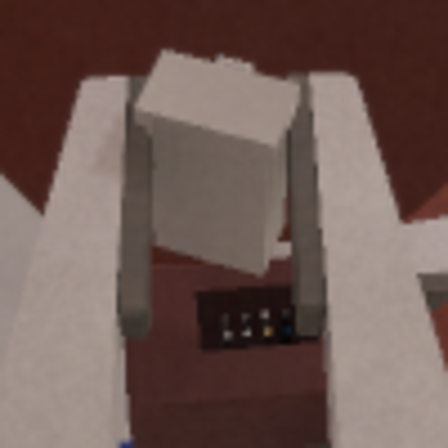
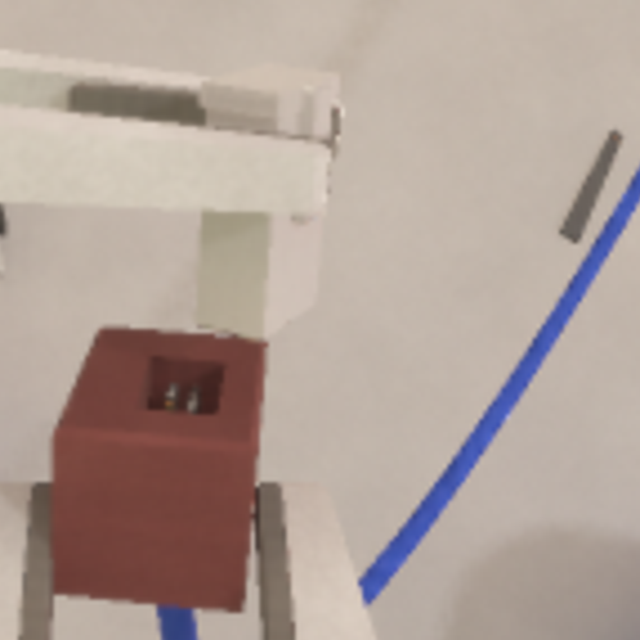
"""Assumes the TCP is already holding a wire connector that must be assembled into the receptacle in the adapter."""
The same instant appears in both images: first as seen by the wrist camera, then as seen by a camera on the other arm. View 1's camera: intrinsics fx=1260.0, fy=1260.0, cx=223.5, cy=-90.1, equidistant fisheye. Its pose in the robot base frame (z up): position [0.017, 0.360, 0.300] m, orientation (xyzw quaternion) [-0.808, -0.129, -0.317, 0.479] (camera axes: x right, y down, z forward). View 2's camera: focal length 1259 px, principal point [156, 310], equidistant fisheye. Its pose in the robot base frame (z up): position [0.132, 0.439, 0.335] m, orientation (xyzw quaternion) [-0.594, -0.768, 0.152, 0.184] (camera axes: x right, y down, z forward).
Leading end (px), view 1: [219, 236]
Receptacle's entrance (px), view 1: [256, 316]
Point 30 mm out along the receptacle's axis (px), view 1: [262, 127]
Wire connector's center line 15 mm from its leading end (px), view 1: [218, 141]
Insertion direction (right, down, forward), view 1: [0.01, 0.75, 0.66]
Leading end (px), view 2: [256, 316]
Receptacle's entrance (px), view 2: [182, 384]
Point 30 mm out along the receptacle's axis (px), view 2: [199, 42]
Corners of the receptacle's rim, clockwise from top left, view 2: [150, 356], [225, 362], [217, 415], [134, 408]
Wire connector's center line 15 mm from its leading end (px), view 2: [268, 150]
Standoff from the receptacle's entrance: 5.7 mm
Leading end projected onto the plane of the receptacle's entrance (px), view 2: [252, 376]
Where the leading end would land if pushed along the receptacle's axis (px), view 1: [220, 267]
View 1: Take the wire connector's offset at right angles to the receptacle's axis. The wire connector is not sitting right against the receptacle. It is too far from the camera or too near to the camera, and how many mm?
Too far from the camera, by 5.7 mm.
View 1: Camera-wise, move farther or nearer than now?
Nearer
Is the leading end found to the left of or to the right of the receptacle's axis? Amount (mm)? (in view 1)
3.6 mm left
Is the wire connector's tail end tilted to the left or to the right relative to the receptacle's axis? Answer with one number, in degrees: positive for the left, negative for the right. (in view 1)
0
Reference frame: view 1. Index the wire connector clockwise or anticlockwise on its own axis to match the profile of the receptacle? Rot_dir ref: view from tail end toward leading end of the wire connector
Anticlockwise
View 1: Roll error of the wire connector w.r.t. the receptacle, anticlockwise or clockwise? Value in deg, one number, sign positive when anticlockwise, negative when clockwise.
-24
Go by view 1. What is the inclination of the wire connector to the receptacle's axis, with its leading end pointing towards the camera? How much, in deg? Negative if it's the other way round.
0
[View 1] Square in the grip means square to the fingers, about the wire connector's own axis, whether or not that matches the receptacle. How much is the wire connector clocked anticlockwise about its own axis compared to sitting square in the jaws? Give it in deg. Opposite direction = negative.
-20
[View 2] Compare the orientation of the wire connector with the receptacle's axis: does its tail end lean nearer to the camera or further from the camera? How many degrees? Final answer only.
0 degrees
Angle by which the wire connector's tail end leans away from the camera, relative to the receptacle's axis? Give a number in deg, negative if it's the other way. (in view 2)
0
